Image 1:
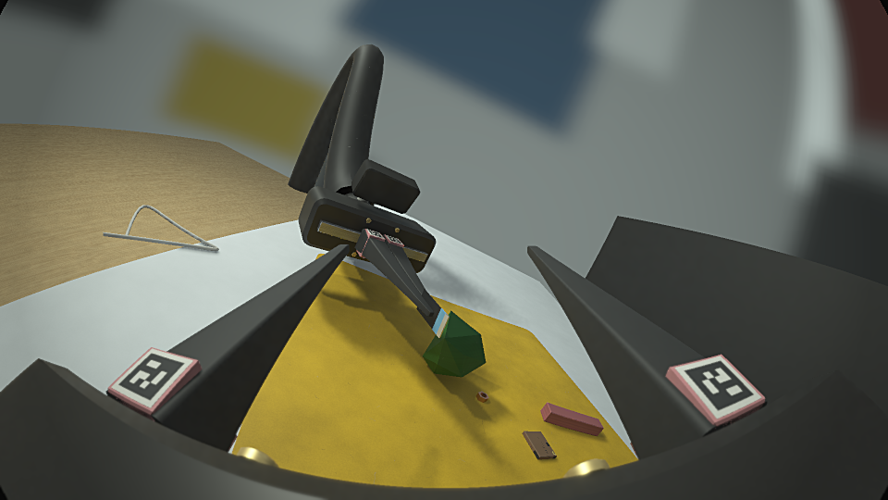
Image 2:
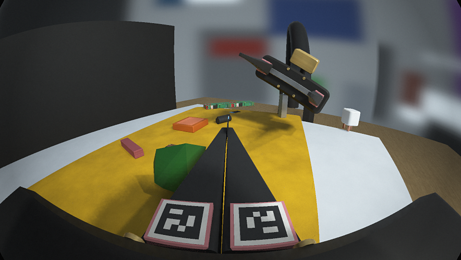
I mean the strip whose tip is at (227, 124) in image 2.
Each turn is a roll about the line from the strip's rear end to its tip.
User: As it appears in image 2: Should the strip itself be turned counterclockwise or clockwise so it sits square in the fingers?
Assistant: Counterclockwise
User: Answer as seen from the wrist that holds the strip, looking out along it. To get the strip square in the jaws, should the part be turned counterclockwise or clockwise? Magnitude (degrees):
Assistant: 6.8 degrees counterclockwise
